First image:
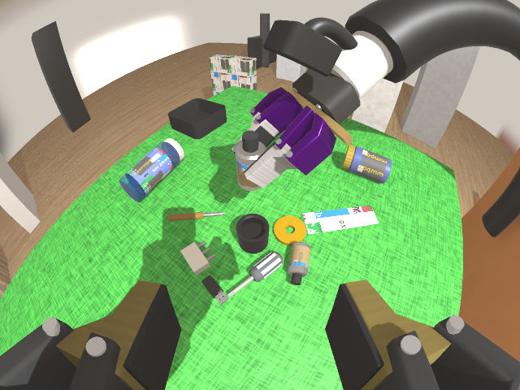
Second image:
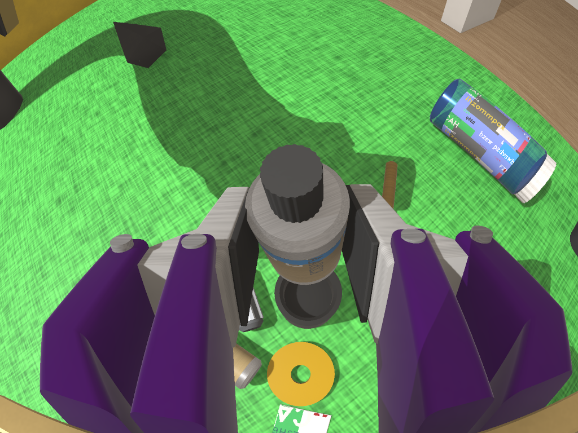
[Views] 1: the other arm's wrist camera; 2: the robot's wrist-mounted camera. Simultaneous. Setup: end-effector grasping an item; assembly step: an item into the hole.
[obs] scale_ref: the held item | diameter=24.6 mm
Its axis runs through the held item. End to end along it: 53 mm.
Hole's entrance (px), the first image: (252, 227)
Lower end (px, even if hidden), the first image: (251, 181)
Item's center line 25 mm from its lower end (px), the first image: (250, 162)
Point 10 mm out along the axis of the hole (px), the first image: (252, 223)
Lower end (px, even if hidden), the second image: (305, 251)
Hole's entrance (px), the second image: (308, 292)
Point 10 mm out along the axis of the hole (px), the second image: (308, 289)
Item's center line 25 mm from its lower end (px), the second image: (300, 224)
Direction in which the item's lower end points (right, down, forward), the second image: [0.10, 0.41, 0.91]
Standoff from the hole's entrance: 84.4 mm
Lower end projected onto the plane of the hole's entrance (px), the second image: (305, 292)
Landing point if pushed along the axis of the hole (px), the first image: (253, 228)
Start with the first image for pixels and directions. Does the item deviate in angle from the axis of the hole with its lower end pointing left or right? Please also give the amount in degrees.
0.9° left
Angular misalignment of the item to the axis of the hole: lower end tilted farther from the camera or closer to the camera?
Farther
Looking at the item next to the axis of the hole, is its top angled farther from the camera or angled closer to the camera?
Closer
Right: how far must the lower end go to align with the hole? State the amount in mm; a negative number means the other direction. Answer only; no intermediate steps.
-0.5
